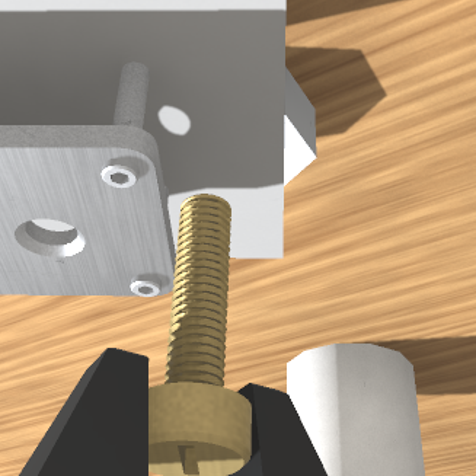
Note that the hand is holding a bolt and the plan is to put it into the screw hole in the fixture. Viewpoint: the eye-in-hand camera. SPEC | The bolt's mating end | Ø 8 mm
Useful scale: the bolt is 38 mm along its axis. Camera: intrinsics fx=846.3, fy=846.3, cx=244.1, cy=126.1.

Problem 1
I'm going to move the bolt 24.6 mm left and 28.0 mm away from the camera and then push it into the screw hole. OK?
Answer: Yes. It's already straight, so go ahead.
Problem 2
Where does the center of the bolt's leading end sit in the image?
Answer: [206, 207]
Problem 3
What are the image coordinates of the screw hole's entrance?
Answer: [50, 238]
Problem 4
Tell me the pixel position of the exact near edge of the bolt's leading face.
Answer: [210, 193]
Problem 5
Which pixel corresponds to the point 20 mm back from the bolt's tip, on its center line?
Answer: [197, 327]
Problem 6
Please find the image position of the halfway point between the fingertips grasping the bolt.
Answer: [189, 377]
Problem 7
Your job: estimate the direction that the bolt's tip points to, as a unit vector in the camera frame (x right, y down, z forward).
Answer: [0.03, -0.76, 0.65]
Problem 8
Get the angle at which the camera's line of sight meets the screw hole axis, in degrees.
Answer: 58
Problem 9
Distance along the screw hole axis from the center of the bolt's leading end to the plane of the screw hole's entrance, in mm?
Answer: 8.5 mm
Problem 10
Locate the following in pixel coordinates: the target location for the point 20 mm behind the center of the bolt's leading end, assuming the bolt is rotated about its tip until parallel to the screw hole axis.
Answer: [198, 328]
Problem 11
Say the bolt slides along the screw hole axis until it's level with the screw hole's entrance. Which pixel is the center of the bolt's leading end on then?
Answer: [209, 163]
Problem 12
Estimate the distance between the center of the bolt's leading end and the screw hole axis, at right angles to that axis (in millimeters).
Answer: 37.2
